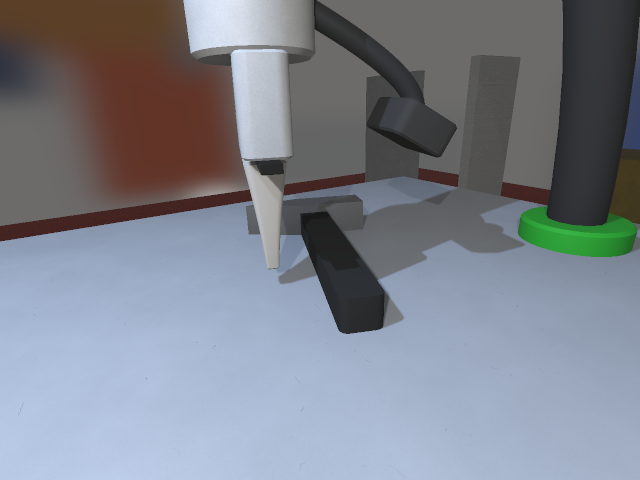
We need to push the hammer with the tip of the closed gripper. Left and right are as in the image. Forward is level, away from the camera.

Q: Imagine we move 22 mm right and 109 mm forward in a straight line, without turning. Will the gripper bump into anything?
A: Yes
